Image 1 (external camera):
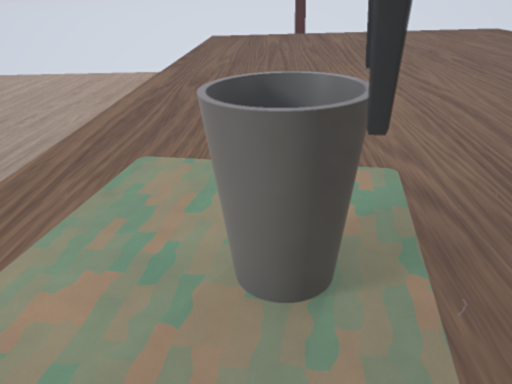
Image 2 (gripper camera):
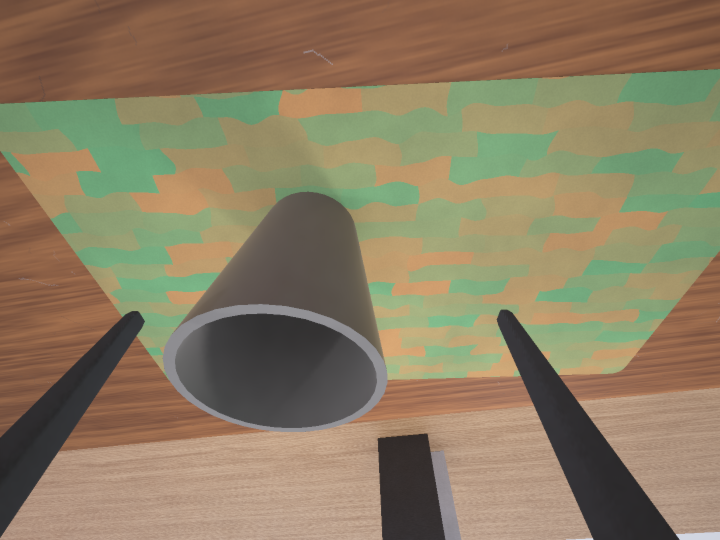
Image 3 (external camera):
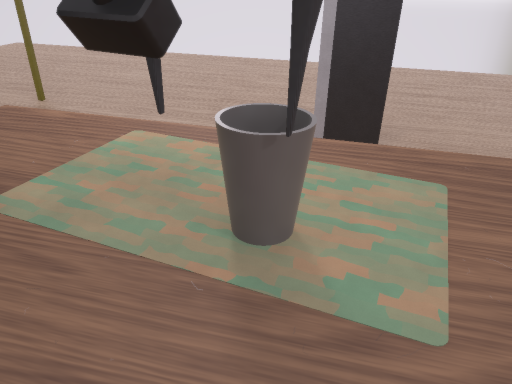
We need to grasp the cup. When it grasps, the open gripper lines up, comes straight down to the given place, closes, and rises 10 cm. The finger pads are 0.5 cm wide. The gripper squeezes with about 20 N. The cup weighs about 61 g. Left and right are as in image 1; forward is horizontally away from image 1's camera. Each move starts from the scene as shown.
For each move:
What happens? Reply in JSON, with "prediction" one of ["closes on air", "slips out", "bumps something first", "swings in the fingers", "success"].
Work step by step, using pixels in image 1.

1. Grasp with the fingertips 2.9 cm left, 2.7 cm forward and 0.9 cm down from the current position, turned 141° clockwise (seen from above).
Open fingertips: [243, 82] and [354, 130]
Their height above the table: 8.7 cm
Way in: clear.
The fingers overlap it by 0.6 cm from their tips.
Width at the pads: 7.0 cm
Once gripped, the pads press on it head-on.
Weight: about 61 g
Center of mass: [284, 192], 1.1 cm horizontally from the middle of where it's gripped
The pads can hold that.
Answer: {"prediction": "success"}

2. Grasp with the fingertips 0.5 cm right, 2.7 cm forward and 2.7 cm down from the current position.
Open fingertips: [361, 182] and [362, 110]
Their height above the table: 6.9 cm
Way in: clear.
The fingers overlap it by 2.4 cm from their tips.
They meet a corner or a slope.
That's too steep for friction to hold.
Answer: {"prediction": "slips out"}

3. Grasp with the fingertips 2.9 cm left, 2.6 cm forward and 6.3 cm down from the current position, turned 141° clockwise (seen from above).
Open fingertips: [246, 177] and [343, 263]
Their height above the table: 3.3 cm
Way in: clear.
The fingers overlap it by 6.1 cm from their tips.
Width at the pads: 7.0 cm
Once gripped, the pads press on it head-on.
Weight: about 61 g
Center of mass: [284, 192], 0.2 cm horizontally from the middle of where it's gripped
The pads can hold that.
Answer: {"prediction": "success"}
